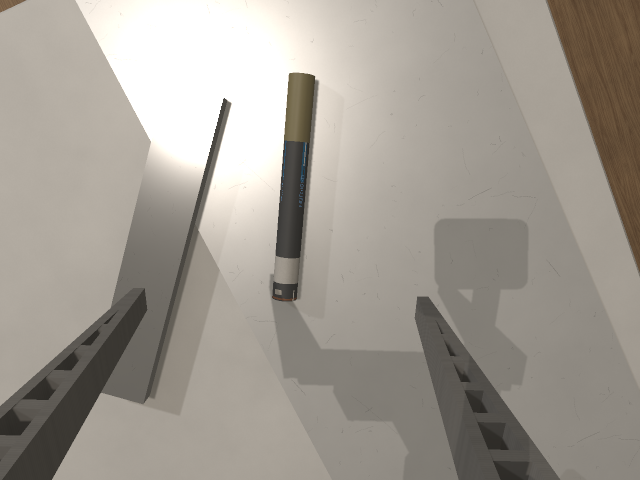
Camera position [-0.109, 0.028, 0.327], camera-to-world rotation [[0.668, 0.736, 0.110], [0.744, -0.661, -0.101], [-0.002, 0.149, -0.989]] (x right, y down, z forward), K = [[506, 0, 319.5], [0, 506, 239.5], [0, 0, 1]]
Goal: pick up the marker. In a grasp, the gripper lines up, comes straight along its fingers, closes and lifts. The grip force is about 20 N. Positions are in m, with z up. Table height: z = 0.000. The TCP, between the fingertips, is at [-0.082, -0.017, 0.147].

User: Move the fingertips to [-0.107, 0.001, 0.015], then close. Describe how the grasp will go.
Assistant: It slips out of the fingers as they lift.
